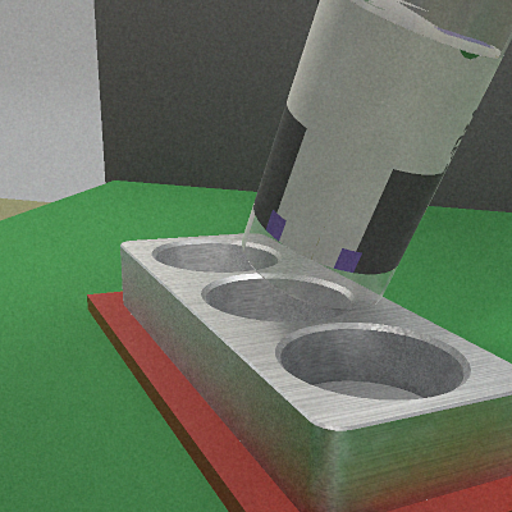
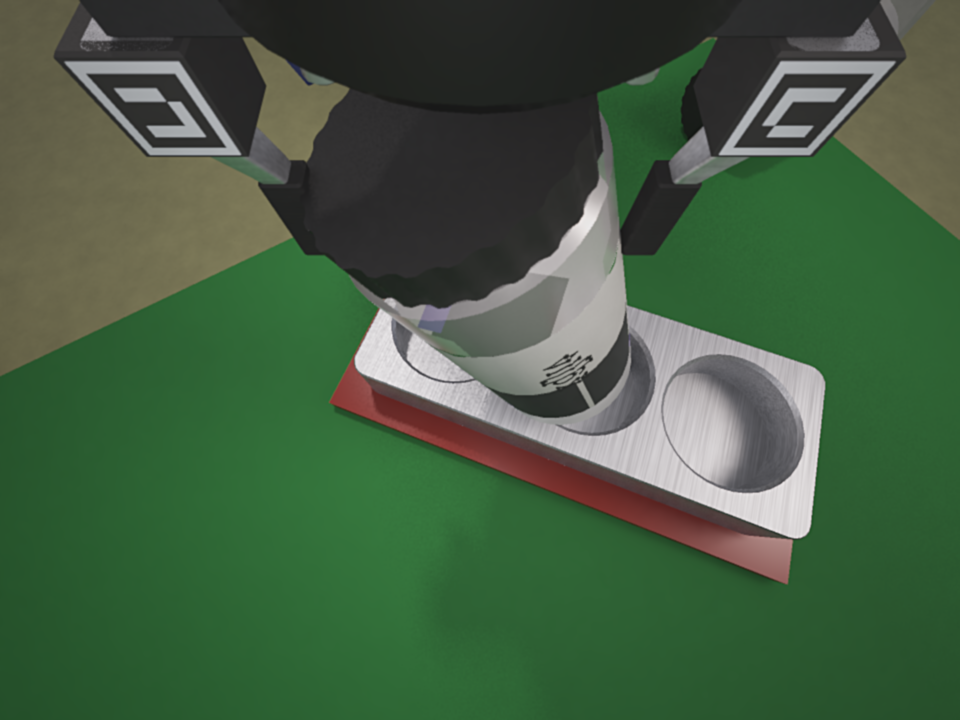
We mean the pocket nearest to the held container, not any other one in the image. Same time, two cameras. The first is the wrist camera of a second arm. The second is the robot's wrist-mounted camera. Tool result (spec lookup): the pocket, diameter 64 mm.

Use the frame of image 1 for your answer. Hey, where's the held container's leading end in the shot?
(312, 267)
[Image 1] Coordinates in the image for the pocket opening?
(279, 295)
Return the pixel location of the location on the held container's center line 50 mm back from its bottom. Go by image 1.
(359, 153)
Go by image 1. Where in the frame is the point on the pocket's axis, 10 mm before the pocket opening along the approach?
(280, 272)
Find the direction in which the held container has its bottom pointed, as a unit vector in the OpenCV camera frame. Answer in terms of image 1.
[-0.32, 0.73, 0.60]
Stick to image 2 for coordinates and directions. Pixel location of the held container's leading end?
(560, 359)
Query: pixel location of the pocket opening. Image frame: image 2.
(587, 368)
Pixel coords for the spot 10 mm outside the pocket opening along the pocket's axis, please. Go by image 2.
(593, 362)
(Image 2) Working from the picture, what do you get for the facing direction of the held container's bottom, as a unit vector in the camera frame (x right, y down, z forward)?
[0.35, 0.31, 0.88]
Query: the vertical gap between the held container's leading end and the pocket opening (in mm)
16 mm
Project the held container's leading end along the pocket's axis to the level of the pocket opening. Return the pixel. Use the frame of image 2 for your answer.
(554, 370)
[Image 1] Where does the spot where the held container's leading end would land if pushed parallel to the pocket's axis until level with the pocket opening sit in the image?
(310, 304)
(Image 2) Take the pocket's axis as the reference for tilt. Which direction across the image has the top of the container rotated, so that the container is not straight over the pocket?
Left
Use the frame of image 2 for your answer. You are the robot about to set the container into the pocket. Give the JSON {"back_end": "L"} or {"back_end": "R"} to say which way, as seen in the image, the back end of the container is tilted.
{"back_end": "L"}
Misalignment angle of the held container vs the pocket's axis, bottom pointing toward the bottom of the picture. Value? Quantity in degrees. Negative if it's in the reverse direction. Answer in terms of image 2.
-1
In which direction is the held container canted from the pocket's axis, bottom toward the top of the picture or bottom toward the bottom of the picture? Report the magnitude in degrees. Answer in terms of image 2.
up, 1 degree
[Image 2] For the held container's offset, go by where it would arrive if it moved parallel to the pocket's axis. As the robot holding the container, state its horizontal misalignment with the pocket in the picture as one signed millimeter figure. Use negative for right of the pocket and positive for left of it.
+17 mm
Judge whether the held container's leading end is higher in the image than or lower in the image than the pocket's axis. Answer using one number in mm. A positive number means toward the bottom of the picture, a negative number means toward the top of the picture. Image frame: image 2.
+1
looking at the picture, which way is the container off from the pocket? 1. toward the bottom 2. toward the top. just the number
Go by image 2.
1
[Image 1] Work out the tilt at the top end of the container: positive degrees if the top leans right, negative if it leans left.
+16°
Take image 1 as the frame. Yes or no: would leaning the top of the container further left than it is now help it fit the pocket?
yes
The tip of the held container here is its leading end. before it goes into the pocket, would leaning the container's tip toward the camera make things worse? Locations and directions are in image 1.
no
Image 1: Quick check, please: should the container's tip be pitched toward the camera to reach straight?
Yes
